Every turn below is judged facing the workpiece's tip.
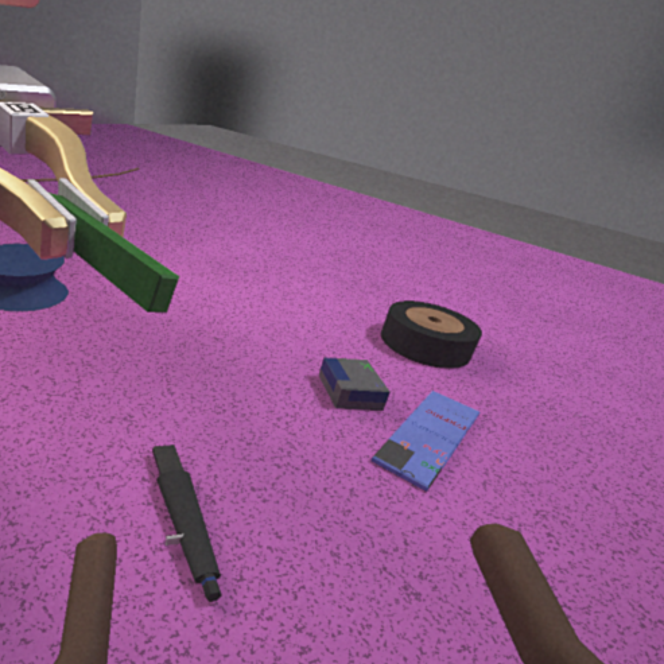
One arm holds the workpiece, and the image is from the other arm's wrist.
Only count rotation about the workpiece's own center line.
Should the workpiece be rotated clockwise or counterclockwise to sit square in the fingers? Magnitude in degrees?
Counterclockwise, 14°
